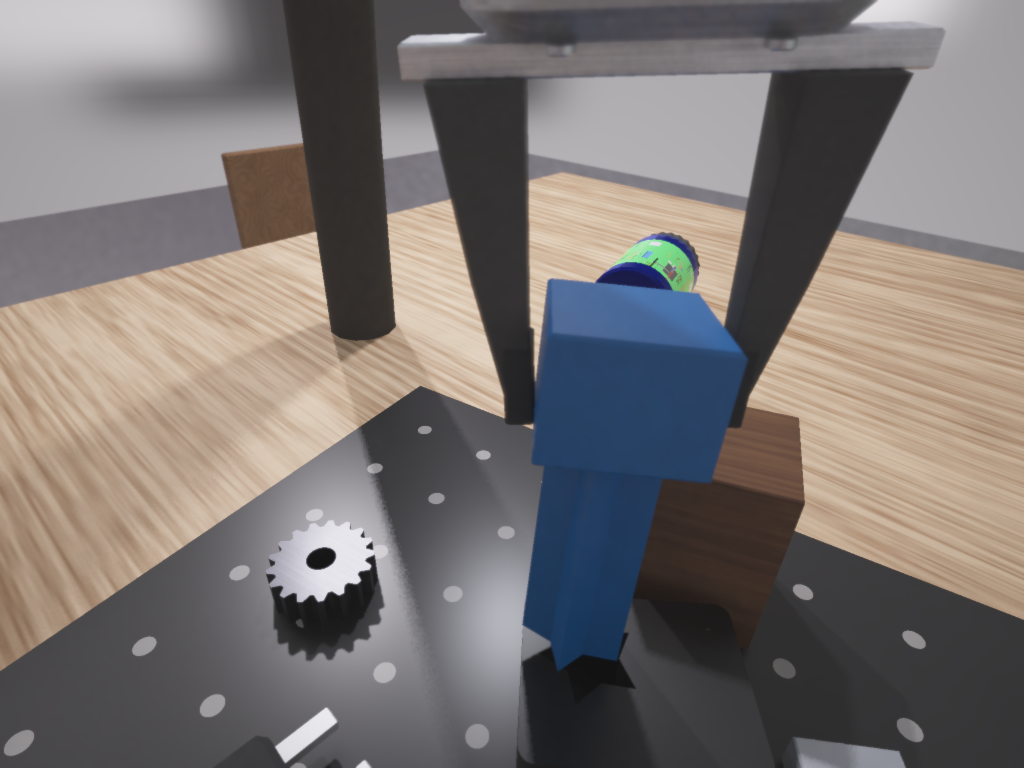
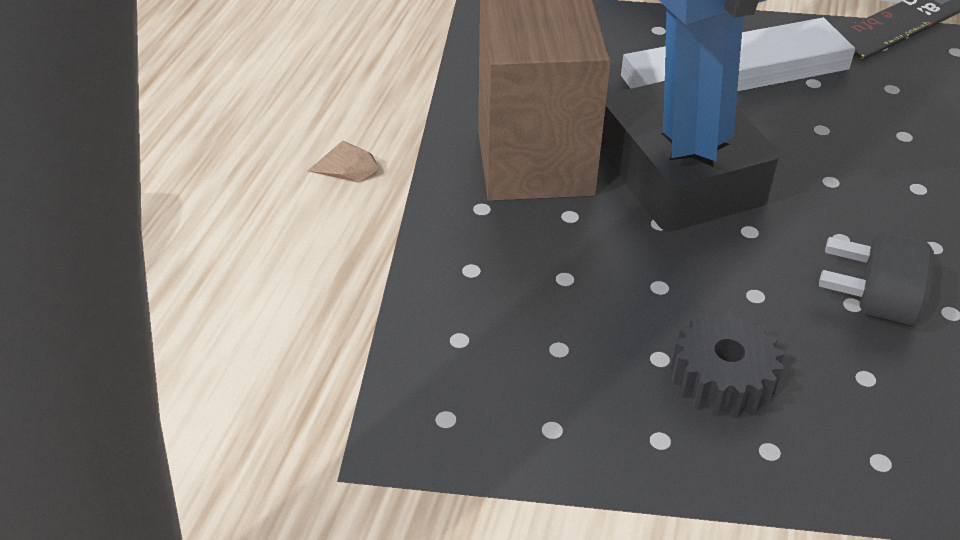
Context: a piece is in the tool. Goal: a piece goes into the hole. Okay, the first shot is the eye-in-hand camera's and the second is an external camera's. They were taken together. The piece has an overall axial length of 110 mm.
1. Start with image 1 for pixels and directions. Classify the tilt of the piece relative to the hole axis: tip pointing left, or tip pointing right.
left
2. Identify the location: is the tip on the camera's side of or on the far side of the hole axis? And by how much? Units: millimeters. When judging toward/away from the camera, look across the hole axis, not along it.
far side, 2.5 mm
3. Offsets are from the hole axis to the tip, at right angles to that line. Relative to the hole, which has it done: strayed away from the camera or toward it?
away
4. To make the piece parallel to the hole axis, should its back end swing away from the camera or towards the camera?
towards
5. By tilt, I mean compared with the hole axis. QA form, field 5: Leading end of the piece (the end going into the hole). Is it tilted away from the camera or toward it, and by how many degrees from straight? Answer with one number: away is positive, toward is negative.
-6°
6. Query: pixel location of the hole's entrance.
[590, 656]
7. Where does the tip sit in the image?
[572, 630]
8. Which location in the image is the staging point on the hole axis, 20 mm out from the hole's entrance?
[596, 617]
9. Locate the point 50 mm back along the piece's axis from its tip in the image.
[596, 508]
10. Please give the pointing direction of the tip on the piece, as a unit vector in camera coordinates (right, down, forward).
[-0.09, 0.89, 0.45]
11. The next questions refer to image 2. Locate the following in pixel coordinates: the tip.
[696, 141]
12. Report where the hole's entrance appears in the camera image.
[694, 145]
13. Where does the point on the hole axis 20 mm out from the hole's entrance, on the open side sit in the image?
[701, 109]
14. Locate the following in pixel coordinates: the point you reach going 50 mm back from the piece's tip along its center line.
[702, 45]
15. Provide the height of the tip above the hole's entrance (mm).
7.9 mm
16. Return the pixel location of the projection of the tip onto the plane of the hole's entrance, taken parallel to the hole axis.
[694, 155]
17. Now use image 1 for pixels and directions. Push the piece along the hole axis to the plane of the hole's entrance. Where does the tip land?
[570, 645]
